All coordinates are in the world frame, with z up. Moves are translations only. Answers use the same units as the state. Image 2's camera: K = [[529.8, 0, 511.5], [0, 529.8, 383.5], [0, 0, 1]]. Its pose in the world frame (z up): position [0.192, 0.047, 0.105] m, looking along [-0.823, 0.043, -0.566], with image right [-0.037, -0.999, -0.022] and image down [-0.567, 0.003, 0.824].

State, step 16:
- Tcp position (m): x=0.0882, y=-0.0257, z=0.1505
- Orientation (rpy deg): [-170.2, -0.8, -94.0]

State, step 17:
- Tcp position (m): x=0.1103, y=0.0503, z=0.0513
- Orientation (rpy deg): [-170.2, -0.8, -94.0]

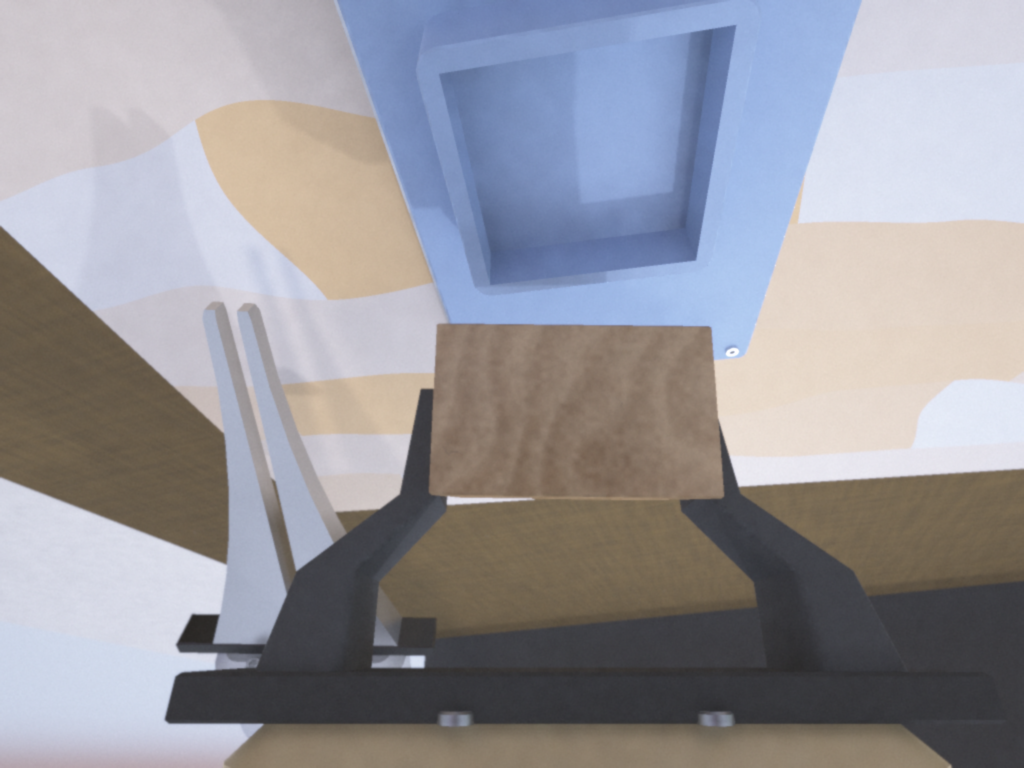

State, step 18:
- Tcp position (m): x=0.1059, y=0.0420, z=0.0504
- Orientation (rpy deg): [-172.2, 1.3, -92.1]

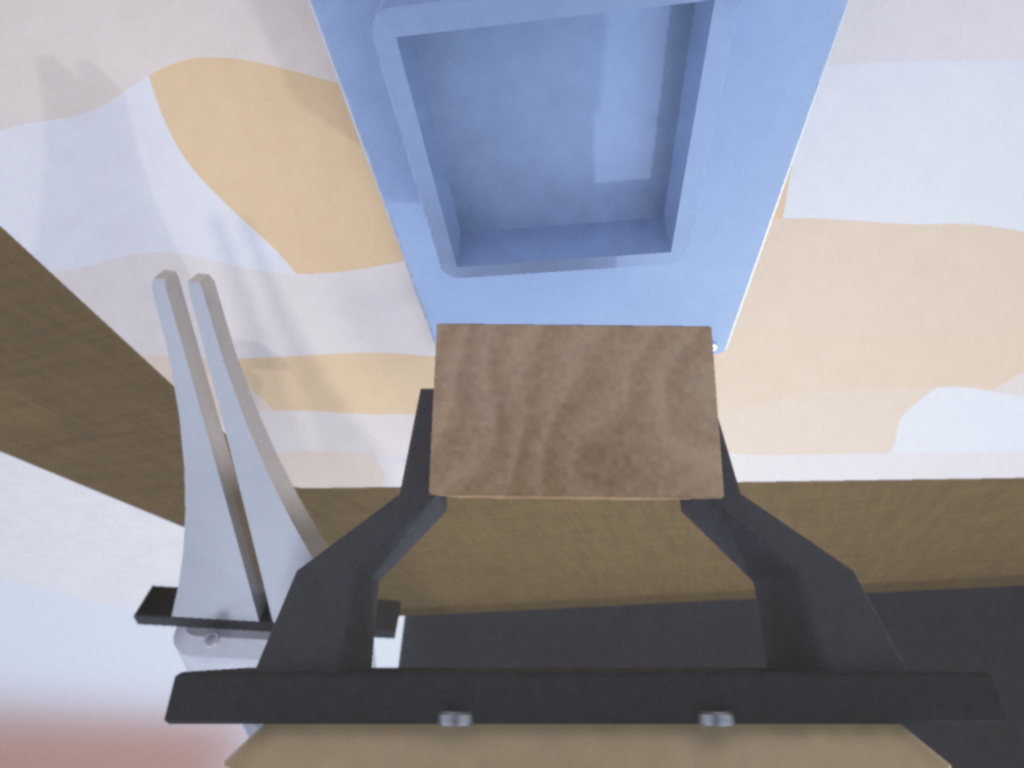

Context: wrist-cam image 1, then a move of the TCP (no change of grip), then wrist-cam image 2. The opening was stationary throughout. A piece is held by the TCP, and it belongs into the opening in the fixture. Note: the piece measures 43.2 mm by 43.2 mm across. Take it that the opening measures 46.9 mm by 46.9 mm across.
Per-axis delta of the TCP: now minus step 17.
x=-0.0044, y=-0.0083, z=-0.0009
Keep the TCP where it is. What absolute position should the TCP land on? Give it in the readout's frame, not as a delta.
x=0.1059, y=0.0420, z=0.0504
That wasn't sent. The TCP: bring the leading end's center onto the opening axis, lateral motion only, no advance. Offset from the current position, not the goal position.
x=0.0263, y=0.0011, z=0.0000
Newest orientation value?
[-172.2, 1.3, -92.1]
